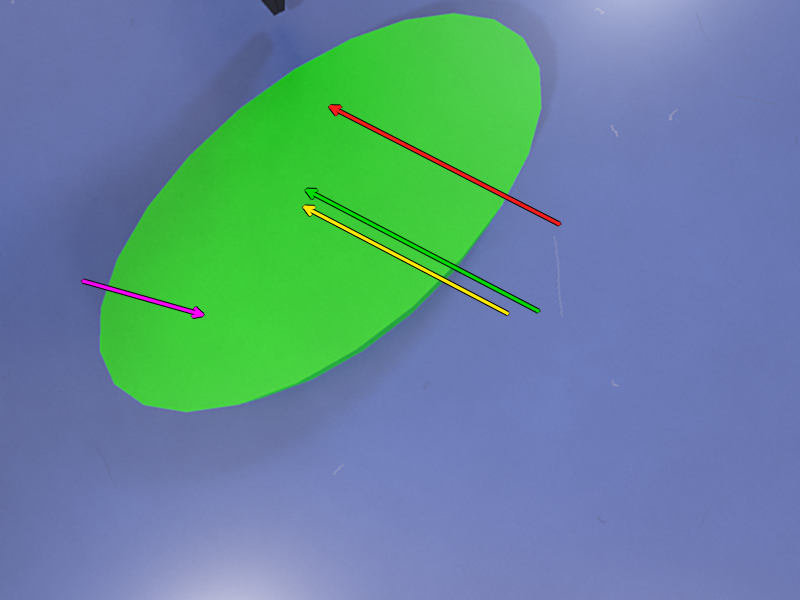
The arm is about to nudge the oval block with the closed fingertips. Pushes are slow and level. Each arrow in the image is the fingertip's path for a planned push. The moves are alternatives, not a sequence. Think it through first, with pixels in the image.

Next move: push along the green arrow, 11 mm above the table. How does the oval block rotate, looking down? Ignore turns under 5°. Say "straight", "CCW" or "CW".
Center of mass: (330, 217)
Path: (538, 311) to (307, 190)
Looking along the push, its line passes 5 mm right of the center of mass.
Pushing on the right turns it counterclockwise.
Answer: CCW

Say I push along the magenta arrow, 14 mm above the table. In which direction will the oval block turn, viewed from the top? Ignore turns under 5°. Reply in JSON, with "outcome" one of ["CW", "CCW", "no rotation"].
Center of mass: (330, 217)
Path: (83, 281) to (201, 314)
Looking along the push, its line passes 41 mm right of the center of mass.
Pushing on the right turns it counterclockwise.
Answer: {"outcome": "CCW"}
